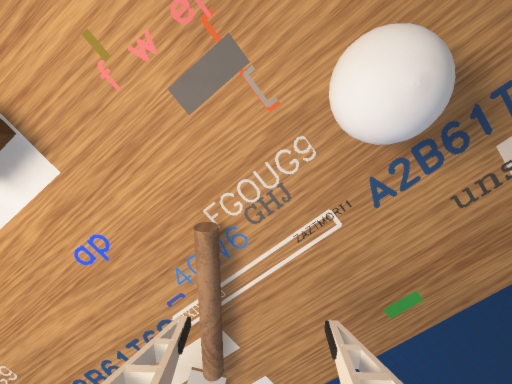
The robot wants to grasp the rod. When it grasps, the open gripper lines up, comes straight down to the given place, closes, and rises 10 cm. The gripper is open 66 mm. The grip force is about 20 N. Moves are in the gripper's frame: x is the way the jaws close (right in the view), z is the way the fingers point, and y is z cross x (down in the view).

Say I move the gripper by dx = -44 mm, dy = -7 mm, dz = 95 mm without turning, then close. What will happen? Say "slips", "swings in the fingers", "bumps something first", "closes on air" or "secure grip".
secure grip
